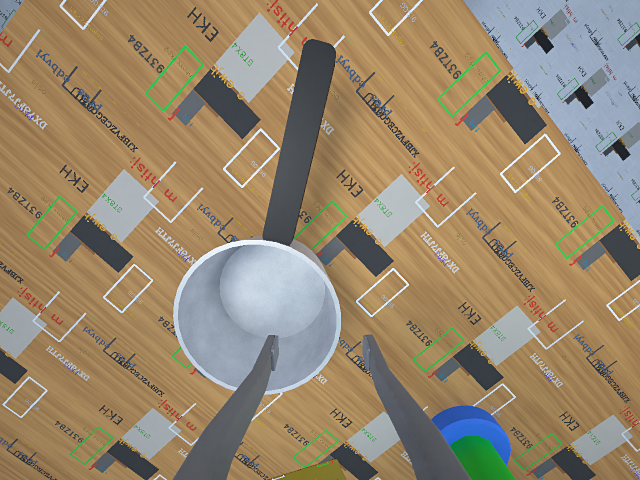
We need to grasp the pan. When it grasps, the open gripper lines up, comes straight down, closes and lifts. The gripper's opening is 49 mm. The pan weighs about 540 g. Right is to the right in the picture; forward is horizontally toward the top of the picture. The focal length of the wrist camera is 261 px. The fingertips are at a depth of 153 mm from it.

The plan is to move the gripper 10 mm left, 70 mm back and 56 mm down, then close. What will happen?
A finger hits the pan on the way in.
